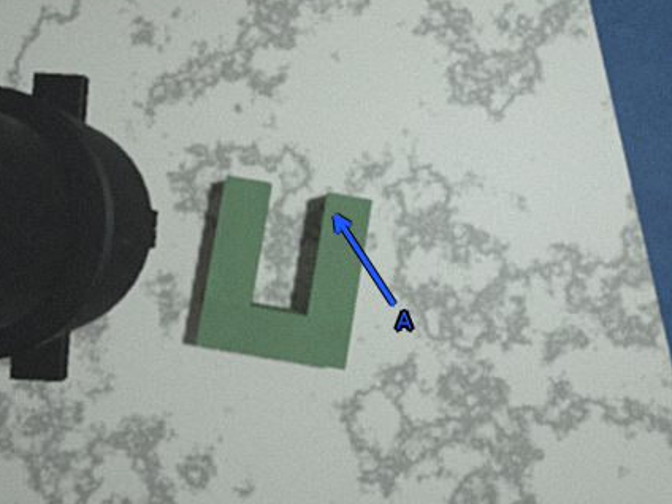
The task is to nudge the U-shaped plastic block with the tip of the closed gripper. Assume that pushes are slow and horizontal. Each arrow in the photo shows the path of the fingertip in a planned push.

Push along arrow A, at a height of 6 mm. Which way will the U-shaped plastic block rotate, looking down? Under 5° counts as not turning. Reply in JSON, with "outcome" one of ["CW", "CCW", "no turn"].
{"outcome": "CCW"}
